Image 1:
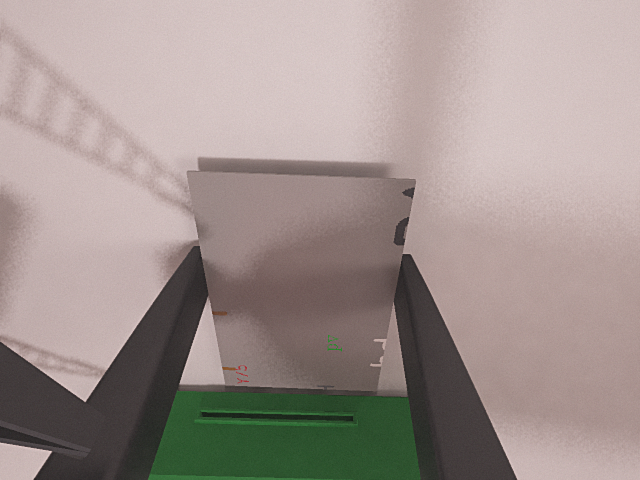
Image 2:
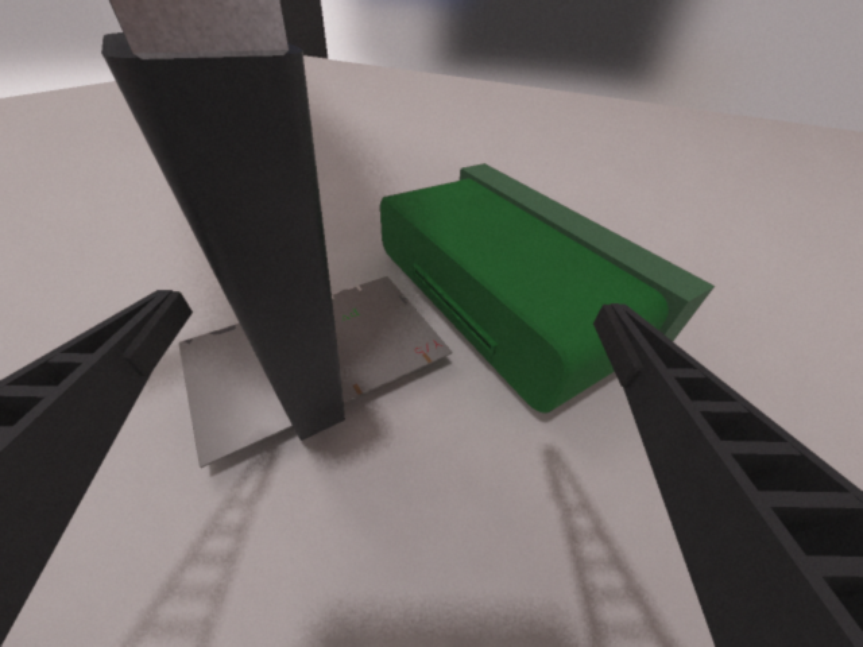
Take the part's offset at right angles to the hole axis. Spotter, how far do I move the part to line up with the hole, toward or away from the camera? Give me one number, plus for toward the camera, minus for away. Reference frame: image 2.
+9.8 mm
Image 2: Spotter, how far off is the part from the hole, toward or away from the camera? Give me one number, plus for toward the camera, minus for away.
-9.8 mm
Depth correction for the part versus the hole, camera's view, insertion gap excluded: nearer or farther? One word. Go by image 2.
nearer
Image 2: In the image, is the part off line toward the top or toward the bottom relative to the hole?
Toward the top
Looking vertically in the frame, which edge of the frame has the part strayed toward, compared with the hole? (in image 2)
The top edge
